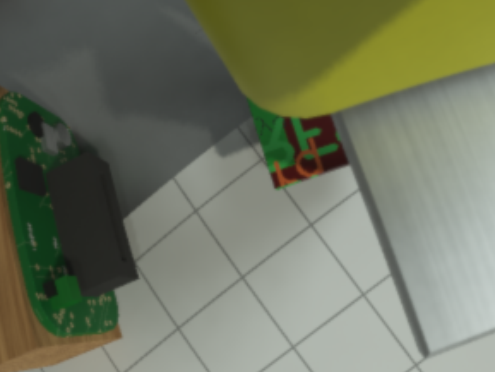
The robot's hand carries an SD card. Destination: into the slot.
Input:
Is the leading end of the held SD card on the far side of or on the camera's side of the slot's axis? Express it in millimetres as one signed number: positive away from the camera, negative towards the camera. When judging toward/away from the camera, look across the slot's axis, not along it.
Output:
-5.7
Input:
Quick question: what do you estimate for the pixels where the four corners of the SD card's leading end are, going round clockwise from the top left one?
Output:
(245, 94), (247, 97), (276, 190), (274, 189)
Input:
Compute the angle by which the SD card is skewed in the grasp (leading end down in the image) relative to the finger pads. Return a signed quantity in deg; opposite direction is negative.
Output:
-2
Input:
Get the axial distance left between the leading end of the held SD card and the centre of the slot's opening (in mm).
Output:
42.5 mm
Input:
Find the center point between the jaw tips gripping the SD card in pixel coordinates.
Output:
(357, 116)
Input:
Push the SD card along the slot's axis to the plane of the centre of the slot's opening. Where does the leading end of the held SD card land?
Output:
(100, 210)
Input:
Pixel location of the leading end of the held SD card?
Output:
(260, 141)
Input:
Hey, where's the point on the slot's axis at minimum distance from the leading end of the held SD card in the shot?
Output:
(265, 150)
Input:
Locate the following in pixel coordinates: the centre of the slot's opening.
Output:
(112, 215)
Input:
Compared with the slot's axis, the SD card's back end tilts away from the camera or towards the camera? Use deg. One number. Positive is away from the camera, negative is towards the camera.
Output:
-2
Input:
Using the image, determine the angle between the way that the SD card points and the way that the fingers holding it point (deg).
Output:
89°
